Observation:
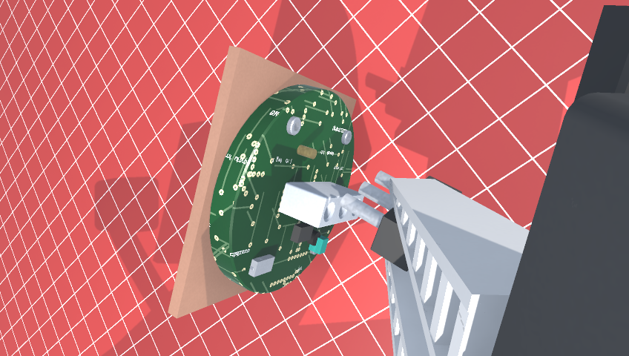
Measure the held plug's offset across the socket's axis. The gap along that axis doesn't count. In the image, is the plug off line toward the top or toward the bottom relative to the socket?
Toward the top

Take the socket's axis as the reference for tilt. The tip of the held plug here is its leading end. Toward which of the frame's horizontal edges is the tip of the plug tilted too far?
Toward the top edge

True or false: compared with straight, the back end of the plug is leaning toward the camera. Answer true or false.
false

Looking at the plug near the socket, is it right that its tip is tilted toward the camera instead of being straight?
Yes

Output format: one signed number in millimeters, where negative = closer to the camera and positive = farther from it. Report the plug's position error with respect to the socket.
-8.2
